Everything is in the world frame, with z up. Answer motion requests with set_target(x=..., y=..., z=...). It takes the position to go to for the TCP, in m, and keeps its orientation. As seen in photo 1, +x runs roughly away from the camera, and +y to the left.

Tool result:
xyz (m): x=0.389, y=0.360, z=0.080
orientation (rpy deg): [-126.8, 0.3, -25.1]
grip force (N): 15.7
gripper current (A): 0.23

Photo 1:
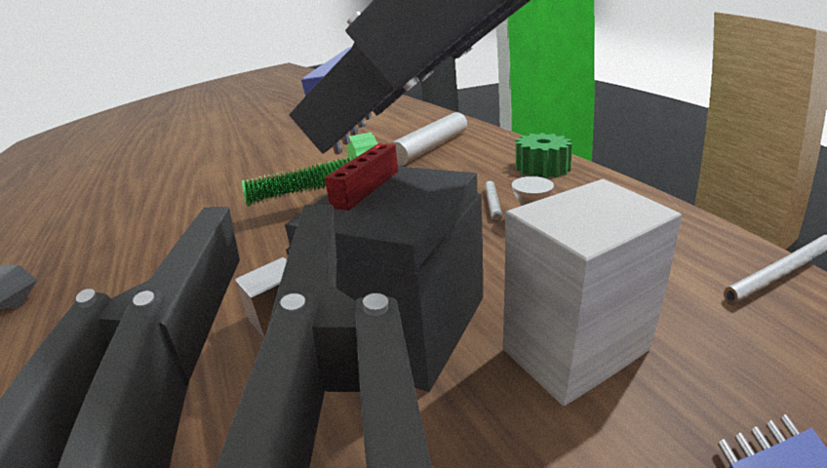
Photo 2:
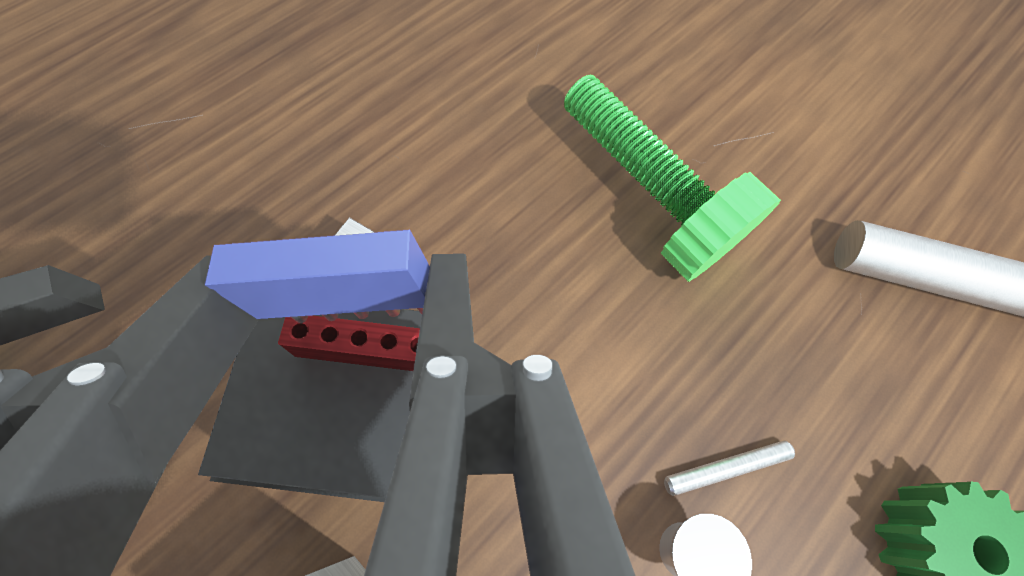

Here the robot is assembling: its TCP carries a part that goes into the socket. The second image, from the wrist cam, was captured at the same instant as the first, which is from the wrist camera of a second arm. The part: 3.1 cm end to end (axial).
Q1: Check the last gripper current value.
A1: 0.23 A
